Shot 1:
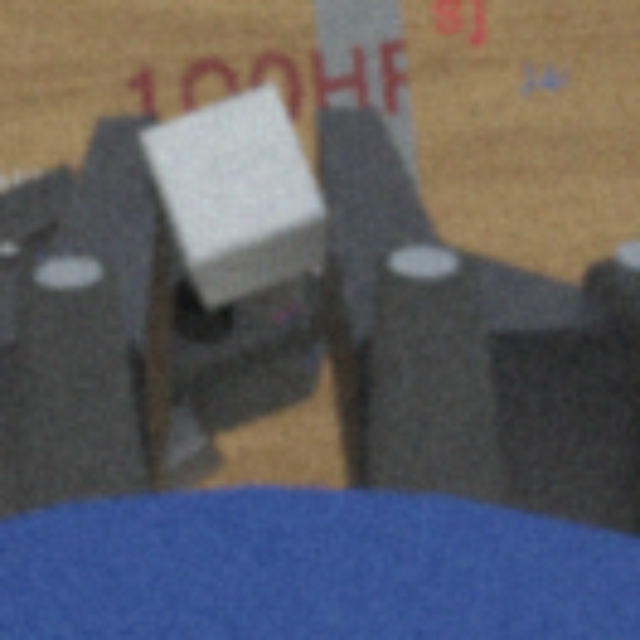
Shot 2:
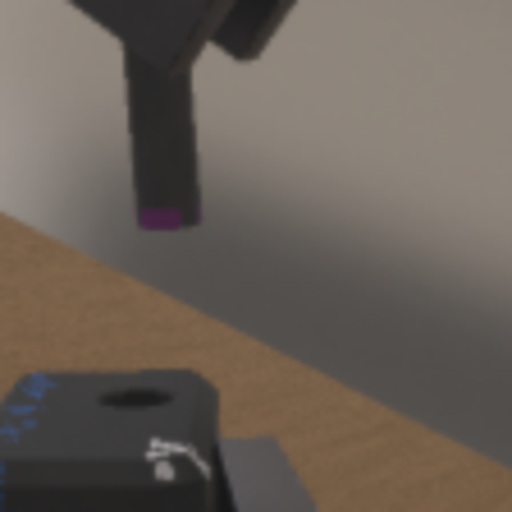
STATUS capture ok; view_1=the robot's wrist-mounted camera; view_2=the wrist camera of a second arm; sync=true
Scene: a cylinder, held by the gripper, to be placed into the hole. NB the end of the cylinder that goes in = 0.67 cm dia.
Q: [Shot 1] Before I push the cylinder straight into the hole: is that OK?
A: Not yet. Tilt the cylinder's rear end 4° right, pivoting on its tip. Shift the cylinder 8 mm left and 1 mm up in the image. Then slide it straight in.
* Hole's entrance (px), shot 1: (200,309)
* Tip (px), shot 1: (270,287)
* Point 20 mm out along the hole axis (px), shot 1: (193,268)
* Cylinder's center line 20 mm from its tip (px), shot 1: (254,241)
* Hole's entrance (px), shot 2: (136,397)
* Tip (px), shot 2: (169,223)
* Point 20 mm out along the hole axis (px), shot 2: (125,196)
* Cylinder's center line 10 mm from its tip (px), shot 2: (161,126)
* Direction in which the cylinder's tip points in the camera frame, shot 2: [0.10, 0.98, 0.16]
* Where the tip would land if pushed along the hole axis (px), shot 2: (177,380)
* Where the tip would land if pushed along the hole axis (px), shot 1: (270,319)
